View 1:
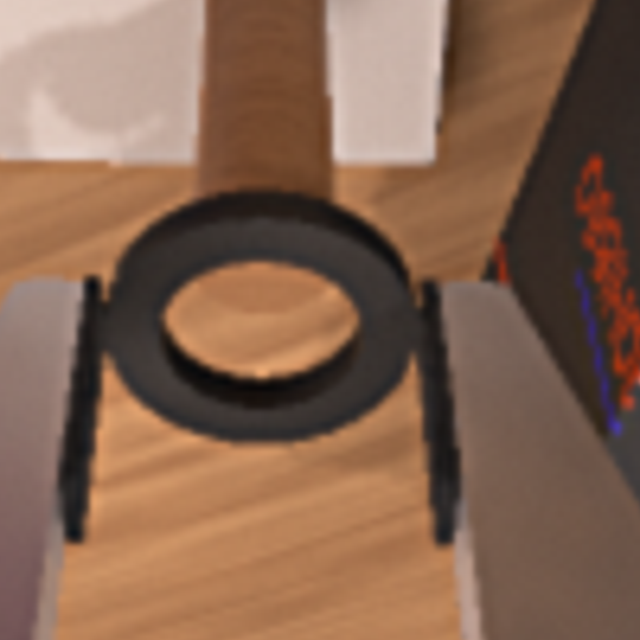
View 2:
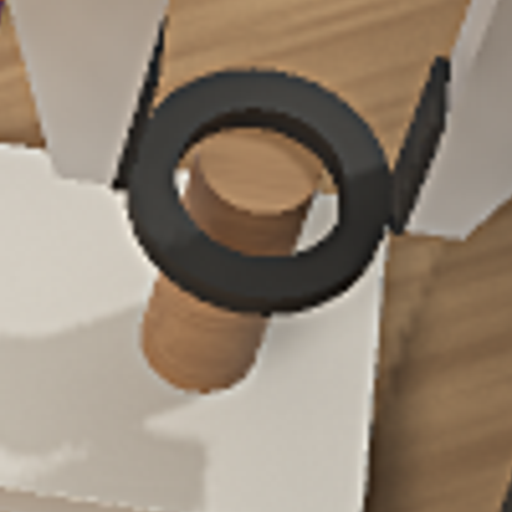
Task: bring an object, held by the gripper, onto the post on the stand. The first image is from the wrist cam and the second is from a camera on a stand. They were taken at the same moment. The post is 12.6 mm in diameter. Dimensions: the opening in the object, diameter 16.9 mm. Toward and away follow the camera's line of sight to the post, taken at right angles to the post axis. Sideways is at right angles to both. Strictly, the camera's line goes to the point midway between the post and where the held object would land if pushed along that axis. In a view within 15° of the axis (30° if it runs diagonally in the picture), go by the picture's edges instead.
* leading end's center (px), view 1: (261, 306)
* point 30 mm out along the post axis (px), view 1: (262, 527)
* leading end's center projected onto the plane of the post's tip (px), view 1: (261, 305)
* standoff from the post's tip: 0 mm
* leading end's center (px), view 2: (254, 201)
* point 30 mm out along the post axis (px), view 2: (310, 11)
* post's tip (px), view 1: (264, 259)
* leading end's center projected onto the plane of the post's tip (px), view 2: (254, 202)
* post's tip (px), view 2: (261, 158)
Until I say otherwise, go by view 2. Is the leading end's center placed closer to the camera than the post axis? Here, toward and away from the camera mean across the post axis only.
yes
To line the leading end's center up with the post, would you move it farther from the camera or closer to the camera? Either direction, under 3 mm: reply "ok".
farther
